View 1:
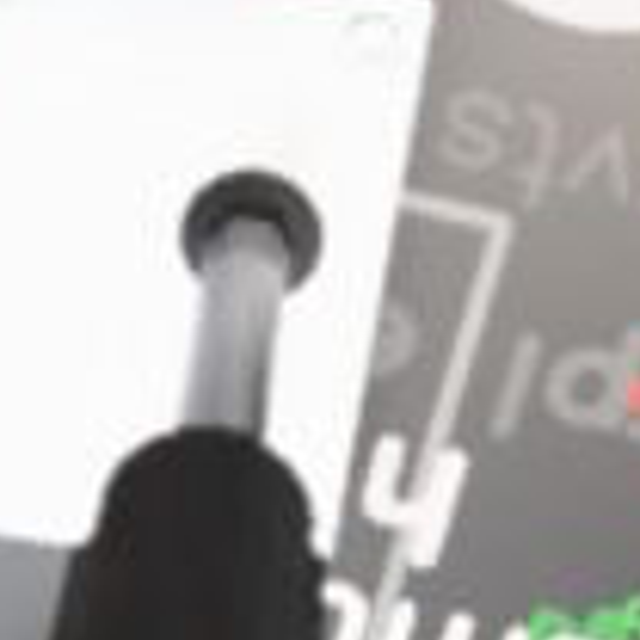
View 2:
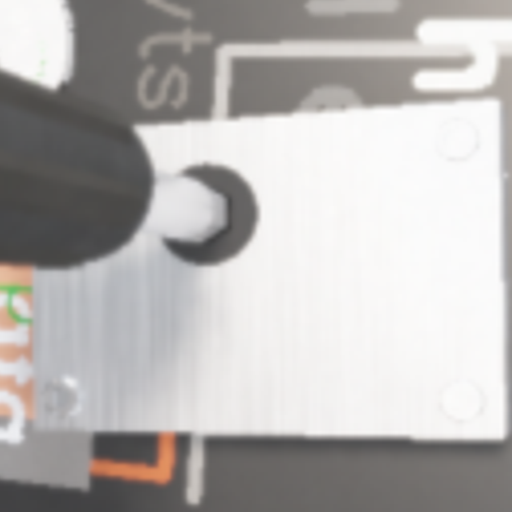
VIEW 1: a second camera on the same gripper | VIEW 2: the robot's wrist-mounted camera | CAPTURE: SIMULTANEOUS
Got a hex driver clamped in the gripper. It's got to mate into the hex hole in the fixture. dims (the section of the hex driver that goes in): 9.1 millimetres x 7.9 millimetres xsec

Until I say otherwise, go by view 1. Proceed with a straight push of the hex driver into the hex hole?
Yes. It's lined up and straight, so push it straight in.
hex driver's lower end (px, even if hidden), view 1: [248, 250]
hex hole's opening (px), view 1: [250, 239]
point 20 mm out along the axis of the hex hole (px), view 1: [238, 322]
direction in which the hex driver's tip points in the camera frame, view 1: [0.07, -0.45, 0.89]
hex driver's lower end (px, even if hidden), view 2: [201, 213]
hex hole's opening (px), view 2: [205, 214]
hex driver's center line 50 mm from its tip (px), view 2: [93, 188]
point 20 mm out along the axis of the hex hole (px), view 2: [168, 205]
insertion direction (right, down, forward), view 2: [0.44, 0.01, 0.90]
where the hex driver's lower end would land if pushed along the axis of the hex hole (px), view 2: [206, 214]
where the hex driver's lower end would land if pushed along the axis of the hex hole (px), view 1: [250, 240]
